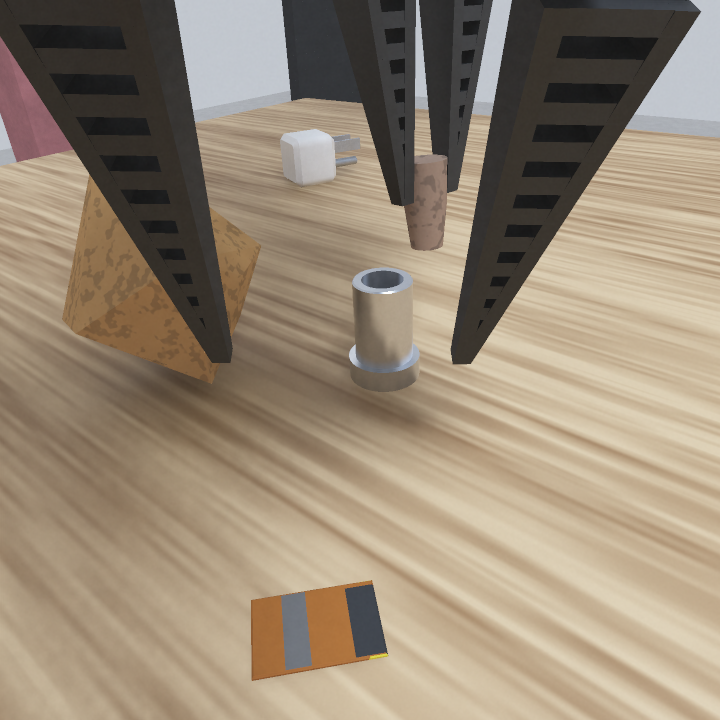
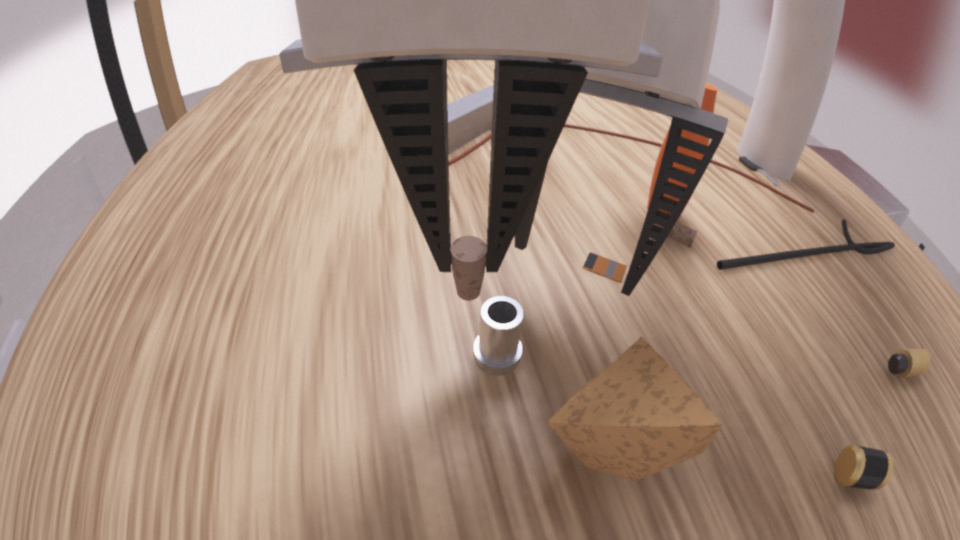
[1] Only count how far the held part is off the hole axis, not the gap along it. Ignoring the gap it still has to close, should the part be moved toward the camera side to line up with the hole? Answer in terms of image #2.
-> Yes

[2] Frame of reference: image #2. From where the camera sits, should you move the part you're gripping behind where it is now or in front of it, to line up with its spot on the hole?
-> In front

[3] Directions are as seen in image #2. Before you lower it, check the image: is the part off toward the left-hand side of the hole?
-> Yes

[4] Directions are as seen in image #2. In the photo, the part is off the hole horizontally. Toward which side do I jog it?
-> The right side

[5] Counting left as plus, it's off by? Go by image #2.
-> 13.3 mm

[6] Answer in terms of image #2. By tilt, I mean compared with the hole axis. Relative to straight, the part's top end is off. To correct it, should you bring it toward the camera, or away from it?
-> away

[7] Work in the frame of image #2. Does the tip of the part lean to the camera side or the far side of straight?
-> It leans to the far side, by 5°.
